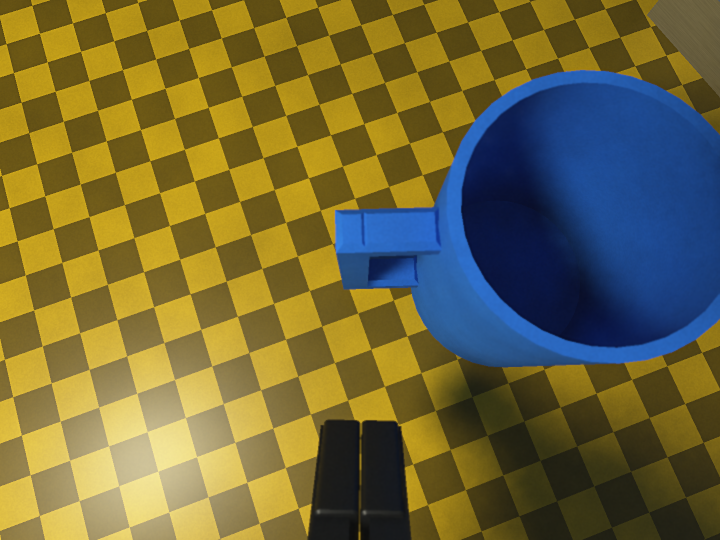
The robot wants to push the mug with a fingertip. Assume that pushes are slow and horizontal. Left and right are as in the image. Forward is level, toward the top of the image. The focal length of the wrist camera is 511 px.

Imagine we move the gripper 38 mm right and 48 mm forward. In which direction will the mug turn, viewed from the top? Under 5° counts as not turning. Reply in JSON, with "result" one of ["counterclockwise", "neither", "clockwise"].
{"result": "neither"}

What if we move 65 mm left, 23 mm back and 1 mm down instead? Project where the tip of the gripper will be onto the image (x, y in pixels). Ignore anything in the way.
(118, 537)

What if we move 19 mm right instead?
(431, 449)

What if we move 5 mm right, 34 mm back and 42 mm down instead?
(375, 536)

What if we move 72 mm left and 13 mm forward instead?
(104, 401)

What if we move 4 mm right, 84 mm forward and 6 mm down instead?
(372, 169)

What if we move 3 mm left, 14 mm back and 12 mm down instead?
(350, 493)

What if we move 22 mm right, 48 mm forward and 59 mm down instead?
(414, 303)
